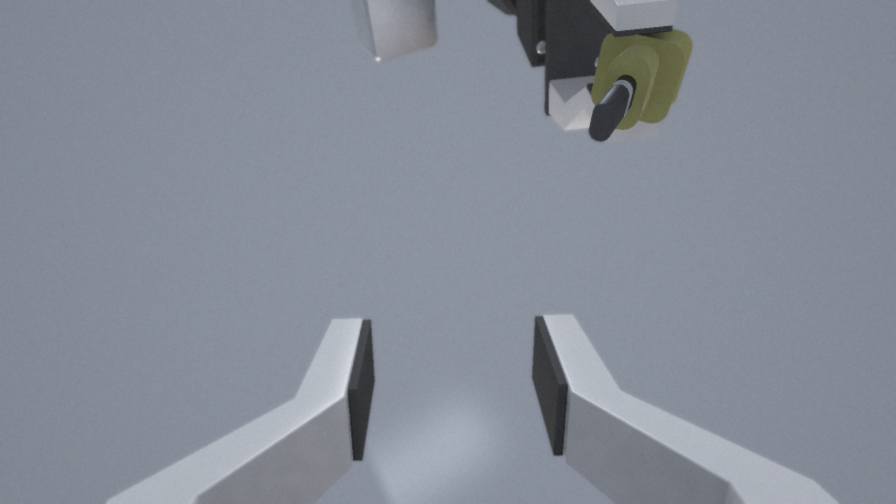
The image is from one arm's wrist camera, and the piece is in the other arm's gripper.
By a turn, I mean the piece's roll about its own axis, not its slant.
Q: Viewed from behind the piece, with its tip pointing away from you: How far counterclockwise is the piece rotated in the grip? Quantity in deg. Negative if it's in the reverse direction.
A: 8.0
